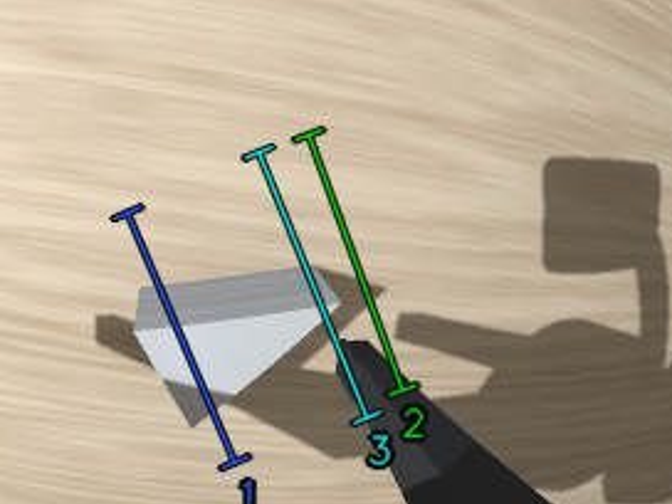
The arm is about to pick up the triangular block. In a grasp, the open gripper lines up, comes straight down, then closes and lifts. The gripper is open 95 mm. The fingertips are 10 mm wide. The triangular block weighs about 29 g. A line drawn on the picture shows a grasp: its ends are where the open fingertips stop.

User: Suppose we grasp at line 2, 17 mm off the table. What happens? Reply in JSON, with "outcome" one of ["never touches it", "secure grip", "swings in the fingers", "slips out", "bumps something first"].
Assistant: {"outcome": "never touches it"}
